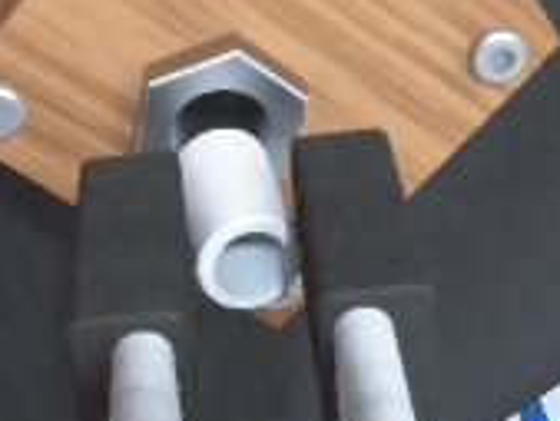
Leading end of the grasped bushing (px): (220, 171)
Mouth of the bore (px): (221, 133)
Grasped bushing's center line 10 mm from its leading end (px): (238, 227)
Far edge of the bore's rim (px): (227, 174)
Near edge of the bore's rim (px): (215, 90)
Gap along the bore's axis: 2.2 mm
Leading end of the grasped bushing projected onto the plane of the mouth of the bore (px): (218, 159)
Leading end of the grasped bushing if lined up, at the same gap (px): (223, 145)

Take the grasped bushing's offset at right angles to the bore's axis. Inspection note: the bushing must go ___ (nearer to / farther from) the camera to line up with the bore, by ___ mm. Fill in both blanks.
Nearer to, 3.4 mm

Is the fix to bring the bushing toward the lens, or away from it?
Toward the lens, 3.4 mm.

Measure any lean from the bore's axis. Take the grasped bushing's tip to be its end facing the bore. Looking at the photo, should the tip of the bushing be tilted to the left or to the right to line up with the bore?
To the right.

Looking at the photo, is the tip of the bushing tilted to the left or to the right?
To the left.
